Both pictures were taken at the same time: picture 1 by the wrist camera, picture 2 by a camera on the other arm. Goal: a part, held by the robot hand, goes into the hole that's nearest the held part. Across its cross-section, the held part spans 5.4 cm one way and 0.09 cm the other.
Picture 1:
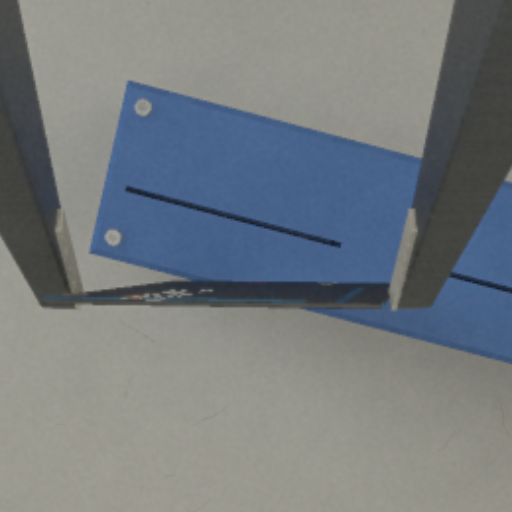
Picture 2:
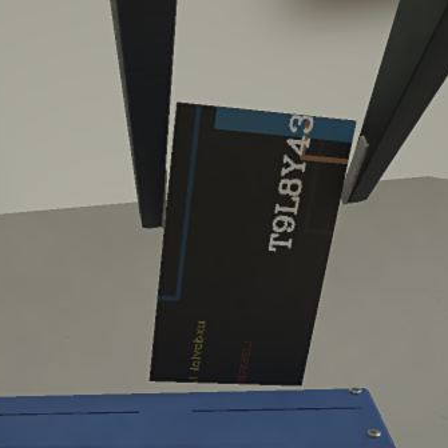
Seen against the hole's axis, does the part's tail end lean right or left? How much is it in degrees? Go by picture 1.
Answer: Left, 9°
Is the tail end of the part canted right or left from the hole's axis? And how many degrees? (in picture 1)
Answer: Left, 9°
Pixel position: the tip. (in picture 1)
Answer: (283, 283)
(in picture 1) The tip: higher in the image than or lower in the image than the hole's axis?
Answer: Lower
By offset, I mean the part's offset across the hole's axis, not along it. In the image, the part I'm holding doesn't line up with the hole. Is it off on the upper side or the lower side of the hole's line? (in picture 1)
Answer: lower
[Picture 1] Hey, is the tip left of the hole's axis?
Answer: No
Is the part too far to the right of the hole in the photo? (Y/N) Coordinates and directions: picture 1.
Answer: Y
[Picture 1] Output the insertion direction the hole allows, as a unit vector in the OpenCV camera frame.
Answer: [0.03, -0.20, 0.98]
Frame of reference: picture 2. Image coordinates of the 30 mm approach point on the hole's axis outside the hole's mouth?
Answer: (275, 321)
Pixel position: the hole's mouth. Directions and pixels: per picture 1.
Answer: (233, 217)
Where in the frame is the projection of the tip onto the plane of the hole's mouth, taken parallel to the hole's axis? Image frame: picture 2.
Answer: (227, 395)
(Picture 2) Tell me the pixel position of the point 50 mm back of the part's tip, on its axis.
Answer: (249, 237)
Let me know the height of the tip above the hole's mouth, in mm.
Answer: 5 mm
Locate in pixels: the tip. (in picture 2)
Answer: (226, 383)
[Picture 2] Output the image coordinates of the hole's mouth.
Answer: (275, 409)
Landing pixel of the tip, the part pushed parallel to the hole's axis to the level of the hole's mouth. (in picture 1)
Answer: (282, 282)
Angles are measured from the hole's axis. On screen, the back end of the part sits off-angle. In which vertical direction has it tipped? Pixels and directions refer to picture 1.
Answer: Up
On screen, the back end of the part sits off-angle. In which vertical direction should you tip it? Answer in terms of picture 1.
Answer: Down
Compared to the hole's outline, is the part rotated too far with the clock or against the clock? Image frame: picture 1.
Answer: against
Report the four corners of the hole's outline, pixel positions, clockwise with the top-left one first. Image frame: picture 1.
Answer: (130, 186), (337, 241), (336, 247), (128, 192)
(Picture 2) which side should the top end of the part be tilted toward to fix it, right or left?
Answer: left
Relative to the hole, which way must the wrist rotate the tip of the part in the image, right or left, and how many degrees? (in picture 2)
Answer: Right, 10 degrees
